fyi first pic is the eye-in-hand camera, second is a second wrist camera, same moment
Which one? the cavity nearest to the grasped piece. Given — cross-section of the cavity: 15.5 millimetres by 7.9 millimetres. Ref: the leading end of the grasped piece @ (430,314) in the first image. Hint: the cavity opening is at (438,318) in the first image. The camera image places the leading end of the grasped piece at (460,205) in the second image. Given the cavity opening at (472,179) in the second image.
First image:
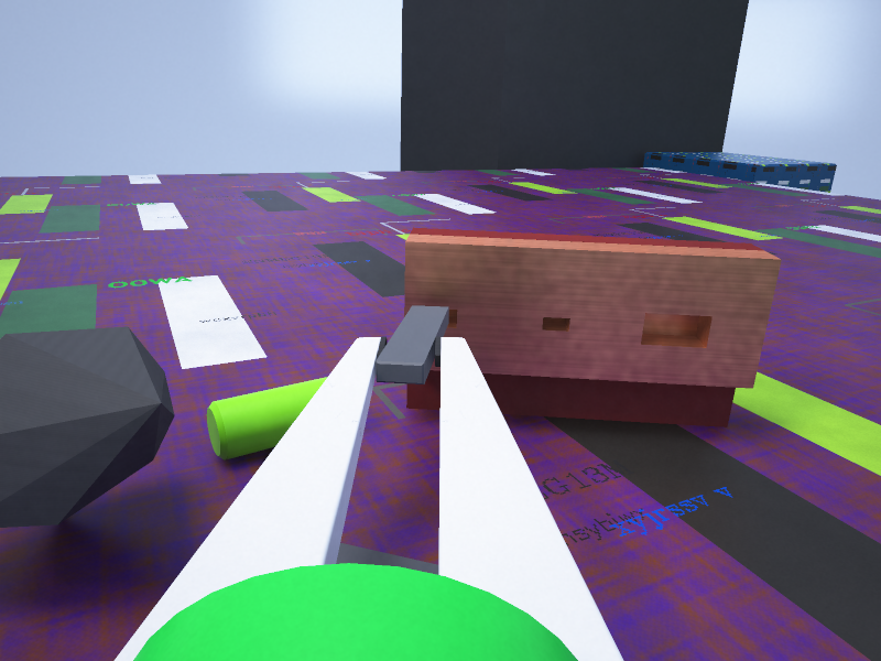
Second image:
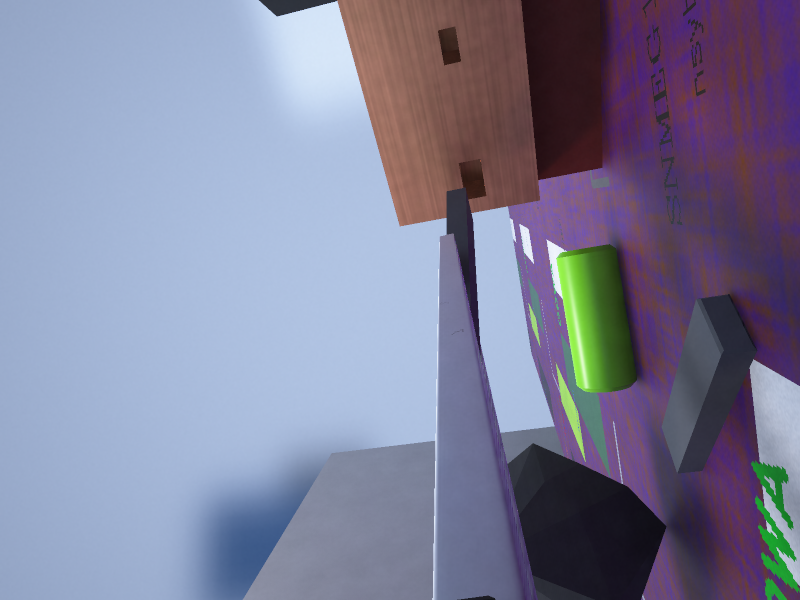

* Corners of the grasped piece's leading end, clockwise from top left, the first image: (414,306), (447,307), (447,321), (414,320)
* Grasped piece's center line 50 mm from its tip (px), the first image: (408,357)
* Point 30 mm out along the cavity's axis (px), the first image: (432,344)
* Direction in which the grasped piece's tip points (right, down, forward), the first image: [0.12, -0.28, 0.95]
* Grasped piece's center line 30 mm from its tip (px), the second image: (461,258)
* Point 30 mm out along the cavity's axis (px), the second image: (479,222)
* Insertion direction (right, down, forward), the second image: [0.03, -0.63, 0.78]
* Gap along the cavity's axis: 12 mm
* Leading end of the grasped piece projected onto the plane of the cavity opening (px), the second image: (458,188)
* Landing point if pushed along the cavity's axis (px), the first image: (433,304)
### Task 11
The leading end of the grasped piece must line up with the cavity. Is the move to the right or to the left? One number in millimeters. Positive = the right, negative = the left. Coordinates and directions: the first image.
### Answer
+3
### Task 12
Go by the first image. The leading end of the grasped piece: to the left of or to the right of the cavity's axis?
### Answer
Left
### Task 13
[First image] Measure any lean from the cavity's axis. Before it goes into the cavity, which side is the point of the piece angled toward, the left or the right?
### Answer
It's angled toward the right.
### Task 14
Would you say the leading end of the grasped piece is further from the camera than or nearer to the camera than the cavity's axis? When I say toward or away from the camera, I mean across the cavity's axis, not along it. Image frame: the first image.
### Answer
Nearer
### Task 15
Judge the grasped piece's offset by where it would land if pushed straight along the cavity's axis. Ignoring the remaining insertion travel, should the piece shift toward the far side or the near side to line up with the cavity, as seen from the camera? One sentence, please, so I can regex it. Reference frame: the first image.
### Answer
It should shift toward the far side.
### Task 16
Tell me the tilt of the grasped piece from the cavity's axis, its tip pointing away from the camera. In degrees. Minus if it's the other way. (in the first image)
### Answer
+2
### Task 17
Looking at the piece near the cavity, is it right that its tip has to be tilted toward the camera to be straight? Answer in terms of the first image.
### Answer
Yes
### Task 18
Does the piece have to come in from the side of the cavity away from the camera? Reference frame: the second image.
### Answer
Yes
